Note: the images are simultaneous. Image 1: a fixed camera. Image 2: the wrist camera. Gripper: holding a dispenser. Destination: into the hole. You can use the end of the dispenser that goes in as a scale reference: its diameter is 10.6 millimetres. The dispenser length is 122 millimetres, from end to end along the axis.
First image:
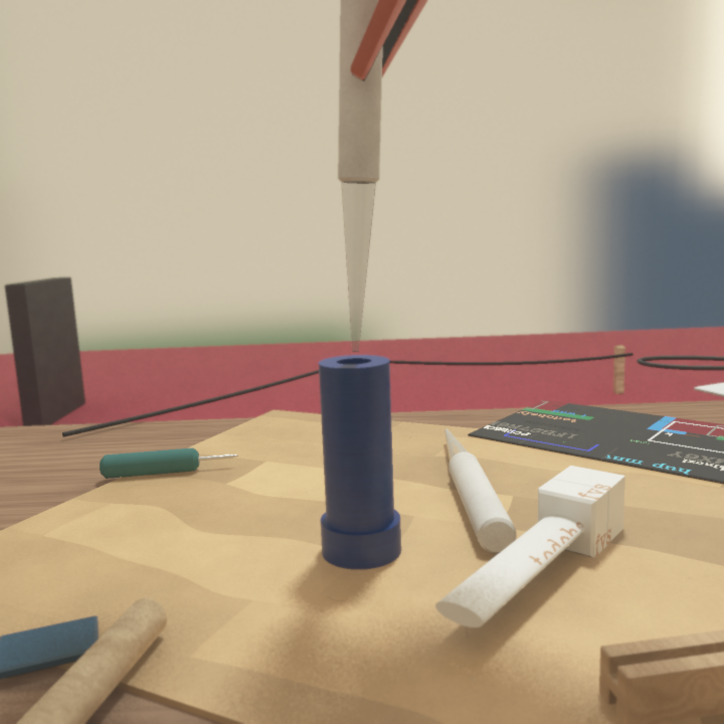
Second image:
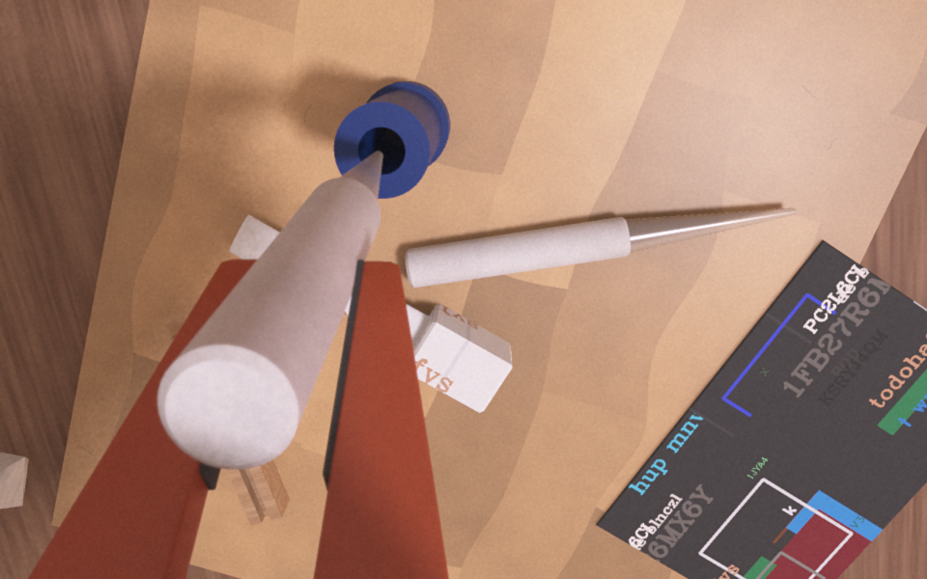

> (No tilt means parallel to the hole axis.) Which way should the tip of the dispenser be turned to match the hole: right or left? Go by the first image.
Right
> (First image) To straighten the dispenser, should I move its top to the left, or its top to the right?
Top to the left
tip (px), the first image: (355, 351)
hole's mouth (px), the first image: (354, 361)
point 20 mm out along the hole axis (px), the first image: (351, 298)
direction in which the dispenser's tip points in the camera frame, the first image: [-0.02, 0.98, 0.18]
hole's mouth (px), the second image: (381, 151)
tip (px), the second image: (378, 155)
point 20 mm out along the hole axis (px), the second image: (369, 163)
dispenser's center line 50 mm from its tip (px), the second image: (346, 210)
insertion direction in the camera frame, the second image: [0.03, -0.29, 0.96]
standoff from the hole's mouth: 3 mm
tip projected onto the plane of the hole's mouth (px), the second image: (380, 153)
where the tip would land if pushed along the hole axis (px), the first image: (355, 361)
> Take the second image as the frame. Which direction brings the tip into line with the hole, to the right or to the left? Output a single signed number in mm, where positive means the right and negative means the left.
0
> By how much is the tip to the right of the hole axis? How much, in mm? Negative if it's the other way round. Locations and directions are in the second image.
0
